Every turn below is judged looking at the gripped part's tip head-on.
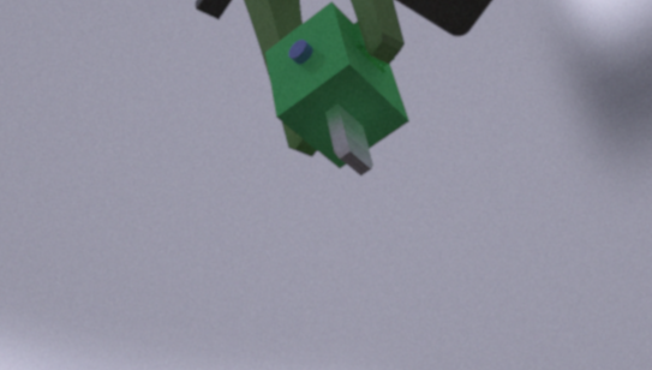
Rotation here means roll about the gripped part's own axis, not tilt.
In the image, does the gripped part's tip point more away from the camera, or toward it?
toward

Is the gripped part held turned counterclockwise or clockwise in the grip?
clockwise

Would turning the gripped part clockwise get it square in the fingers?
no
